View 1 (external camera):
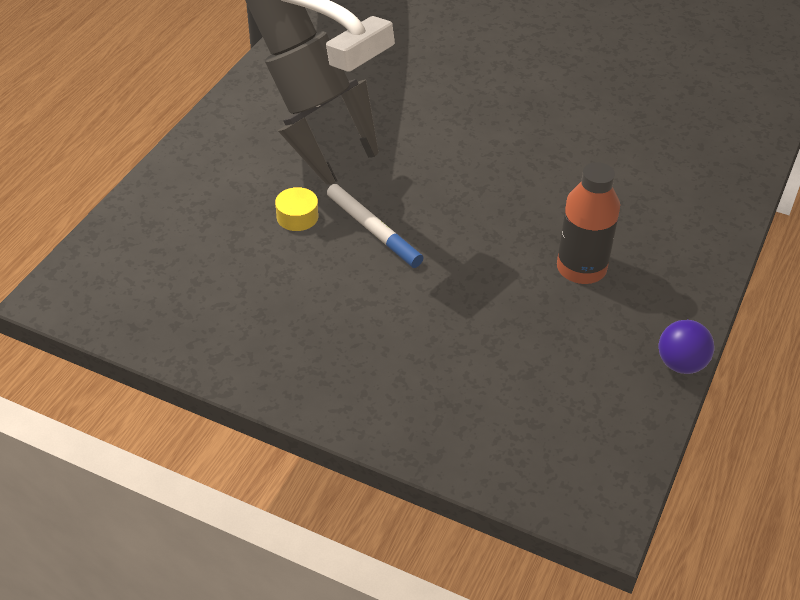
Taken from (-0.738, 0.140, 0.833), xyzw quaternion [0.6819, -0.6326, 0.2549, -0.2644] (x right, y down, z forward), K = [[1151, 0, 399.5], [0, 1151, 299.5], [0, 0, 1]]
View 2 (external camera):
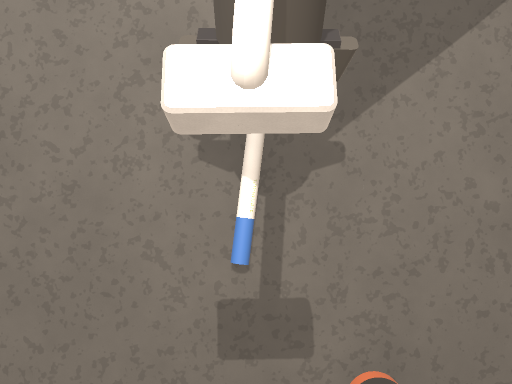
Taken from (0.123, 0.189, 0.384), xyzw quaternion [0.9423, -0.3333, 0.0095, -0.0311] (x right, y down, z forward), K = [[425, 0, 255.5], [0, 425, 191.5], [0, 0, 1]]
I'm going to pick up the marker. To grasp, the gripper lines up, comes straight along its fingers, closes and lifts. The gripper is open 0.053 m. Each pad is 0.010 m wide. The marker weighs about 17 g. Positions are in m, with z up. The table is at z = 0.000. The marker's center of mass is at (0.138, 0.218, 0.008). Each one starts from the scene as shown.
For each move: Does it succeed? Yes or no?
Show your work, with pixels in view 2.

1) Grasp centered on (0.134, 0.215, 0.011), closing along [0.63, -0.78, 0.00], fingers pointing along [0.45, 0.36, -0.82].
Open fingertips: (218, 183) and (276, 195)
Their height above the table: 0.011 m
Way in: clear.
The fingers overlap it by 0.010 m from their tips.
Width at the pads: 0.015 m
Once gripped, the pads press on it about 5° from head-on.
Weight: about 17 g
Center of mass: (249, 184)
The pads can hold that.
Answer: Yes

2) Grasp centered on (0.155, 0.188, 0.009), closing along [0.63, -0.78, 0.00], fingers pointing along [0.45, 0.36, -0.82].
Open fingertips: (256, 192) and (315, 204)
Their height above the table: 0.009 m
Way in: a finger hits the marker at (248, 201).
Answer: No
